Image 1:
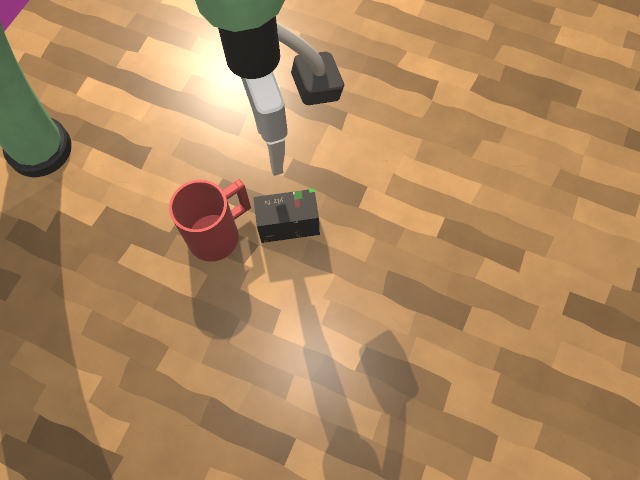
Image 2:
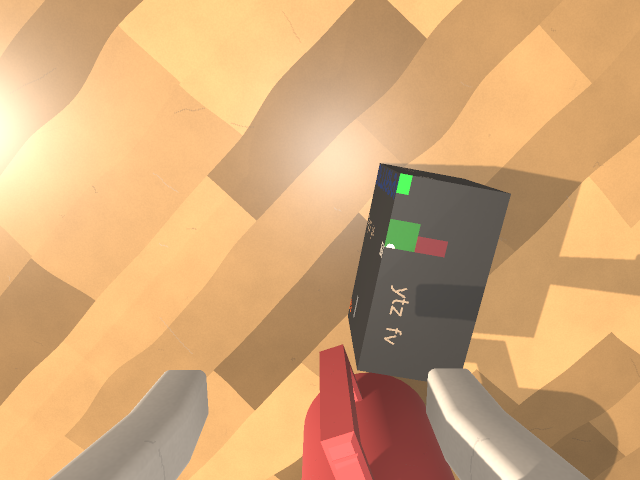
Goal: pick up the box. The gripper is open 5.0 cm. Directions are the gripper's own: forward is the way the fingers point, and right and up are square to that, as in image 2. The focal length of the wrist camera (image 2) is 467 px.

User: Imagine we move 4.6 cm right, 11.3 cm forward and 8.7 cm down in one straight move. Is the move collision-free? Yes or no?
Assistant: No

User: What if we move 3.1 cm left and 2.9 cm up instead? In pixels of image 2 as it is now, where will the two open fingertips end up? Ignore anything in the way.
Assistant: [55, 272] and [290, 271]

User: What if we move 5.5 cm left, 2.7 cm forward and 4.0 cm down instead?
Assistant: [53, 463] and [218, 462]

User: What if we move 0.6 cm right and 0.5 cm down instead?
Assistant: [232, 413] and [449, 412]

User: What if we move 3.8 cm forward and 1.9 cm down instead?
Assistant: [238, 381] and [396, 380]

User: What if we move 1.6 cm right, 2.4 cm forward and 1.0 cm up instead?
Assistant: [282, 313] and [465, 312]
